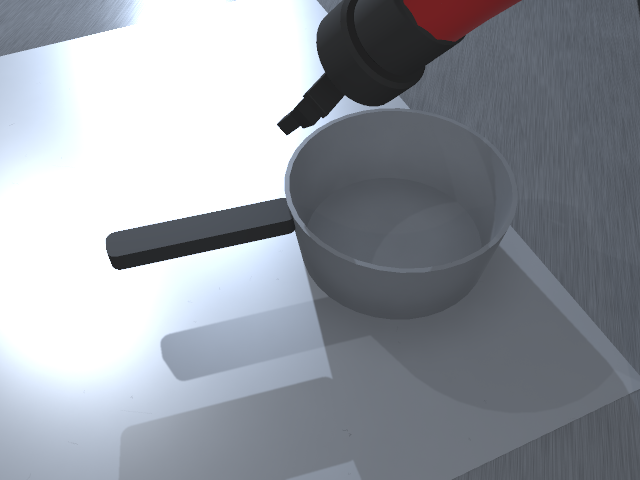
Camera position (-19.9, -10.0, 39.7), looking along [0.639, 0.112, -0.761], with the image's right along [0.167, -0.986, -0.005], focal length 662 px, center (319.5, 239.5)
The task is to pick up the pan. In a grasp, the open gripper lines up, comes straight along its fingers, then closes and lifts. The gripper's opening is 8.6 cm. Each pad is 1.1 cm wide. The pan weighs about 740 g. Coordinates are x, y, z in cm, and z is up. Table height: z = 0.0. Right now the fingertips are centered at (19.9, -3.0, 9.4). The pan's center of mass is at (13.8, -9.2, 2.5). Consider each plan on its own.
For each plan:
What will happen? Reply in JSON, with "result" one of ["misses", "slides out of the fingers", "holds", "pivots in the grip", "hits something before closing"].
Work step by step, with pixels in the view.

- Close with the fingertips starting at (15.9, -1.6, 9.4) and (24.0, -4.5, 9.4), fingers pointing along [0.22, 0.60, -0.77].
Open fingertips: (288, 122) and (346, 60)
Their height above the table: 9.4 cm
Way in: clear.
Between the pads: nothing. They close 3.9 cm to the side of it.
Answer: {"result": "misses"}

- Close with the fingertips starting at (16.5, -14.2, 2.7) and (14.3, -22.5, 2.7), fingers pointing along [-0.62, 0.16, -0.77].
Open fingertips: (454, 203) and (567, 237)
Their height above the table: 2.7 cm
Way in: a finger hits the pan at (470, 129).
Answer: {"result": "hits something before closing"}
